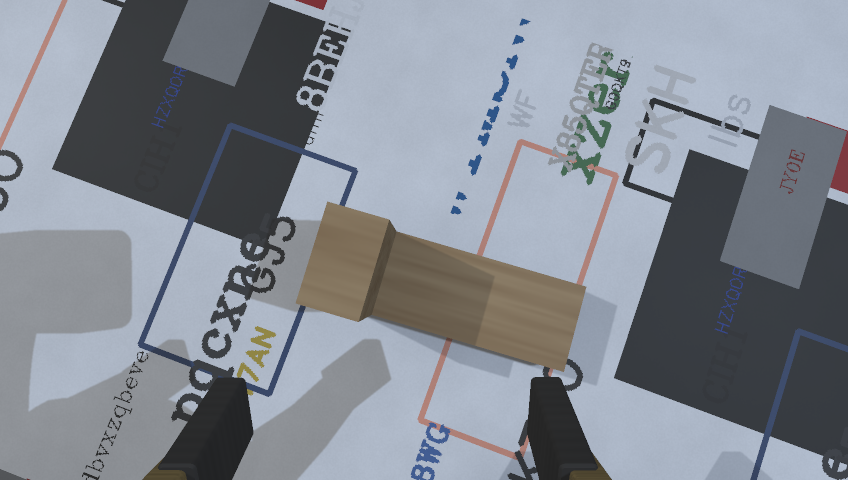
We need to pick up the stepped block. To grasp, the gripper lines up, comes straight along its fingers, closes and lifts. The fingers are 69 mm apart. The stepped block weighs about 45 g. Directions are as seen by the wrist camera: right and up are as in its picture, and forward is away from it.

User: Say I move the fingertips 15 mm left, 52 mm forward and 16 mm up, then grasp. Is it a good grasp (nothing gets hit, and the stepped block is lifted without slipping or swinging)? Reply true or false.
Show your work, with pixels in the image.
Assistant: Open fingertips: [260, 313] and [456, 312]
Their height above the table: 29 mm
Way in: clear.
The fingers overlap it by 18 mm from their tips.
Width at the pads: 21 mm
Once gripped, the pads press on it about 10° from head-on.
Weight: about 45 g
Center of mass: [423, 284]
The pads can hold that.
Answer: true
